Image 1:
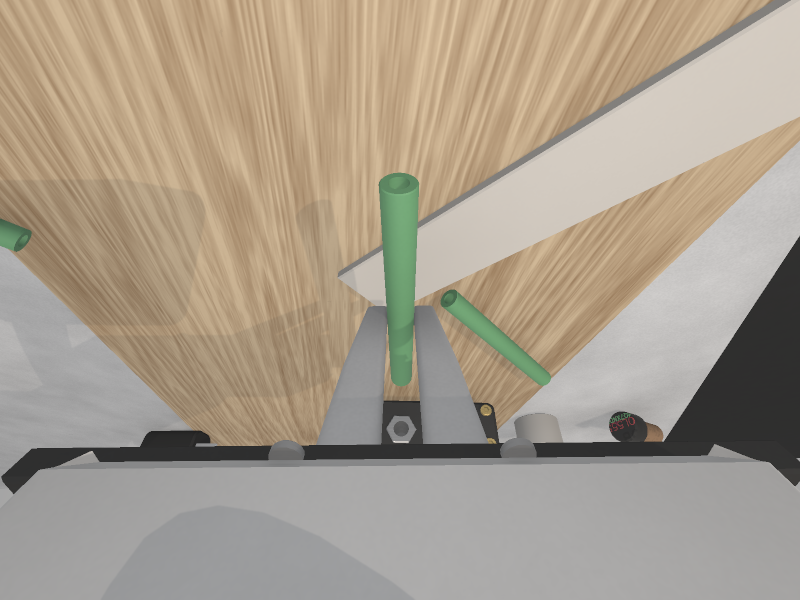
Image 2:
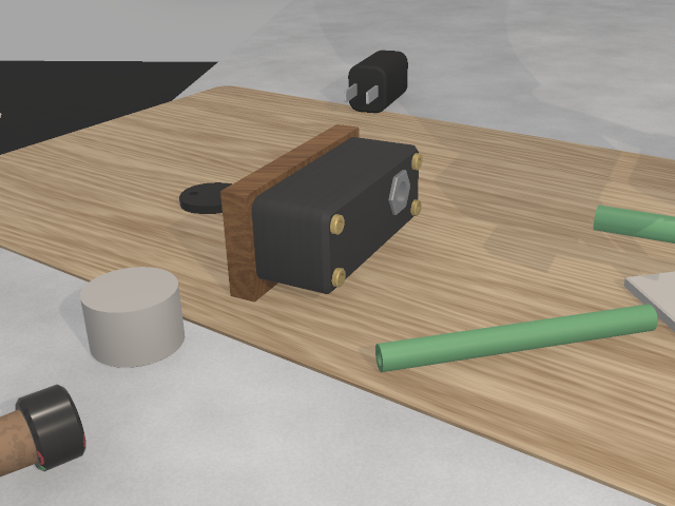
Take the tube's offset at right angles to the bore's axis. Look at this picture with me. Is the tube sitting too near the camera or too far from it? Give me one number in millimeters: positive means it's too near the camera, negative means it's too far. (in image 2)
+1.5 mm
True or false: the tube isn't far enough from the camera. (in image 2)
True
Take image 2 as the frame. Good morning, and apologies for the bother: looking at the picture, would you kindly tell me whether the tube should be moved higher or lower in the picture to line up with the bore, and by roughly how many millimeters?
Lower, by 2.3 mm
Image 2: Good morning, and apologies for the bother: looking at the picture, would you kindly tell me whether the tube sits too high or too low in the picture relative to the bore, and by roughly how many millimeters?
Too high, by 2.3 mm
